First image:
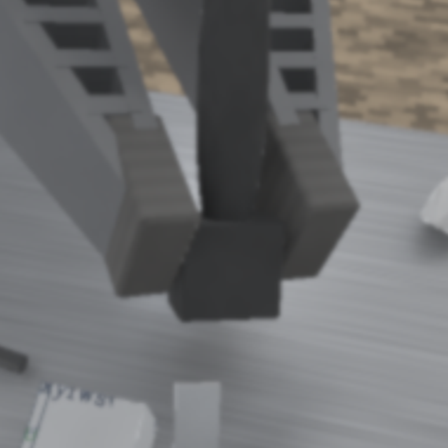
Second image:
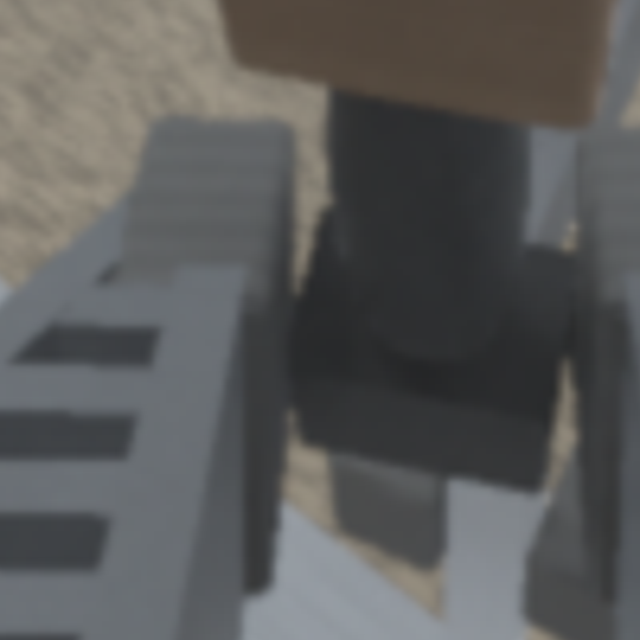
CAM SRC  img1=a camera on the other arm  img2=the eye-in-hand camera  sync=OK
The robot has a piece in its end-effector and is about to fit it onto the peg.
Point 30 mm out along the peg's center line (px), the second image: (522, 190)
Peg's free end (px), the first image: (197, 384)
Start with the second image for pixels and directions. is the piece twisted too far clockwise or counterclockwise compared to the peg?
counterclockwise
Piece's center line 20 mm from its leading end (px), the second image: (430, 234)
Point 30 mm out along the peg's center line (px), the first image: (204, 129)
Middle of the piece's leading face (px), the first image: (222, 311)
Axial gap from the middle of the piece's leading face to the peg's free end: 8.4 mm
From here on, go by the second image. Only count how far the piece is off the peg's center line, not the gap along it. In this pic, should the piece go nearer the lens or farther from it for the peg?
Farther
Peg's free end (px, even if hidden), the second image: (502, 425)
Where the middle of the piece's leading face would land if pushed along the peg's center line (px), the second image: (434, 447)
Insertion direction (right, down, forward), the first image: [-0.03, 0.96, 0.27]
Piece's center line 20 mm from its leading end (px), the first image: (230, 141)
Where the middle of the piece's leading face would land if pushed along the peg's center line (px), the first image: (220, 376)
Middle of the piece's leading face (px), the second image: (435, 392)
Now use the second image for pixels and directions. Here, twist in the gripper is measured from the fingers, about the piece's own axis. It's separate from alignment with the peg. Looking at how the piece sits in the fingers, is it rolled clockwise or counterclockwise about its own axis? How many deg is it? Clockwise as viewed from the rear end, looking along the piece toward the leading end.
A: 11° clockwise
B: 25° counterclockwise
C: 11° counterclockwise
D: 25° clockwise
A
